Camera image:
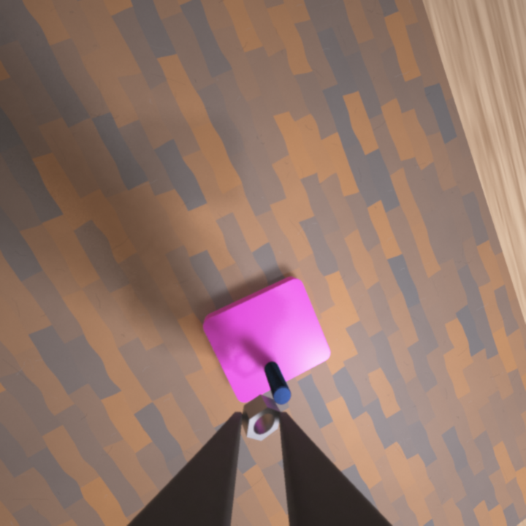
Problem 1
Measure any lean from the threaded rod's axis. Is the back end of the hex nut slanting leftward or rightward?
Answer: It slants rightward.
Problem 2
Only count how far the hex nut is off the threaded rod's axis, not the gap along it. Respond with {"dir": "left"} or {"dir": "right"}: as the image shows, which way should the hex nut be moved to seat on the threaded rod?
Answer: {"dir": "right"}
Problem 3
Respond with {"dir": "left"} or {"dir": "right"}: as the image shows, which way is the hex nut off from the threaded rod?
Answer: {"dir": "left"}
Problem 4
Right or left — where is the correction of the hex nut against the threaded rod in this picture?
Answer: Right
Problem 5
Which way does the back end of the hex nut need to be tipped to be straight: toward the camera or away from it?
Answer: The back end needs to be tipped toward the camera.
